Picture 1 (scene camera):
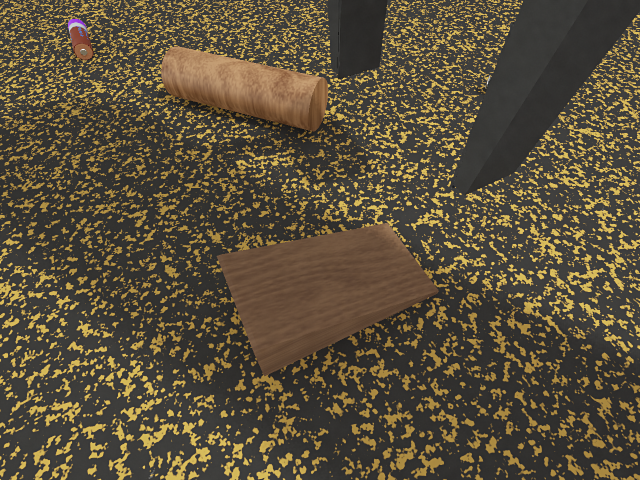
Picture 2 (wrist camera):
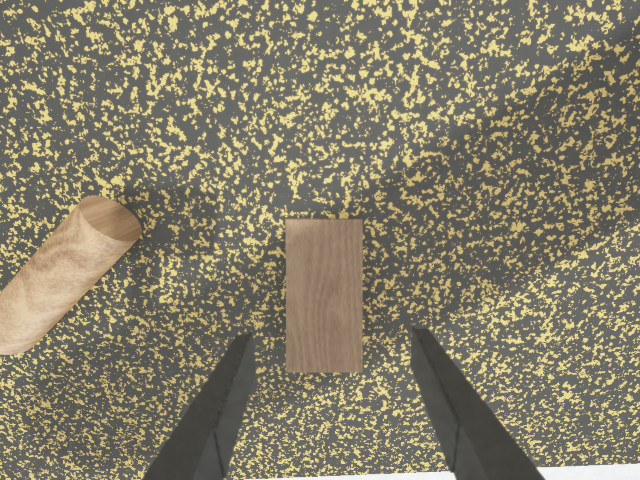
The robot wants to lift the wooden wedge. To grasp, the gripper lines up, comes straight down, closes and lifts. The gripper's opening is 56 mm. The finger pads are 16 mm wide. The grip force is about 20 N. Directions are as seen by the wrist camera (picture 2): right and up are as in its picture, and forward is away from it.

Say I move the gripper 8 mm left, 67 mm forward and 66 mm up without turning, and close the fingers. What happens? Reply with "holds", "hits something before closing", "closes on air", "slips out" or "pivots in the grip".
closes on air

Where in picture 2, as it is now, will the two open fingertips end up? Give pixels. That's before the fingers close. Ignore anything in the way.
(265, 195) and (363, 190)

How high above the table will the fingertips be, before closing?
11 mm

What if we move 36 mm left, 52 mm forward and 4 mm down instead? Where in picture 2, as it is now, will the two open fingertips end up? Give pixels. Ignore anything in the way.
(205, 324) and (312, 320)

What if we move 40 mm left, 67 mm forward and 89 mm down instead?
(208, 466) and (306, 464)
